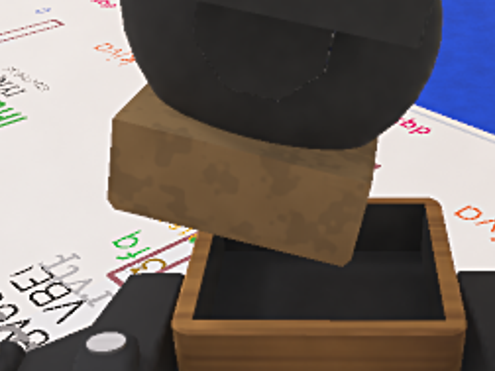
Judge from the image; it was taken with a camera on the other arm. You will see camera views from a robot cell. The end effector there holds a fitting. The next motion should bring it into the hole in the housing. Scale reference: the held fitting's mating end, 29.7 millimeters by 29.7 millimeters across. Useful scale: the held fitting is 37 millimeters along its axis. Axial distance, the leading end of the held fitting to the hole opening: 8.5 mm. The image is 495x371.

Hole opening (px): [320, 255]
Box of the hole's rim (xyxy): [191, 203, 446, 320]
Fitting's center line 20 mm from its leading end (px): [277, 39]
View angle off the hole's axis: 60°
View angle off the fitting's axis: 65°
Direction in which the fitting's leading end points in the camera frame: [-0.21, 0.78, 0.59]
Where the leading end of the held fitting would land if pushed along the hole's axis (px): [253, 247]
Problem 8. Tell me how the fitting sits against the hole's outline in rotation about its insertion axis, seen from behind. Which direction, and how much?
Clockwise, 5 degrees
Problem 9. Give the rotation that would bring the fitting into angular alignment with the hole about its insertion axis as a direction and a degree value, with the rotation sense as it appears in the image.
anticlockwise 5 deg
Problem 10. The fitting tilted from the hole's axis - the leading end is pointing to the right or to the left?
Left
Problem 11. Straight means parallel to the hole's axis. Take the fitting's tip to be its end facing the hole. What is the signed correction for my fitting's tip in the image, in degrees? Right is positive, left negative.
13°
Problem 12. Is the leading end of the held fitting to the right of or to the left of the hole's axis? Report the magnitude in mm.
Left, 9 mm
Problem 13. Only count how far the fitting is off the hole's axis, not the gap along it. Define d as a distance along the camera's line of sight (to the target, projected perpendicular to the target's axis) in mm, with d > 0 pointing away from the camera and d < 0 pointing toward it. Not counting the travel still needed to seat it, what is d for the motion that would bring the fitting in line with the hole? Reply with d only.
-3
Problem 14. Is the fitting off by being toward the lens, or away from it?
Away from the lens, 3 mm.
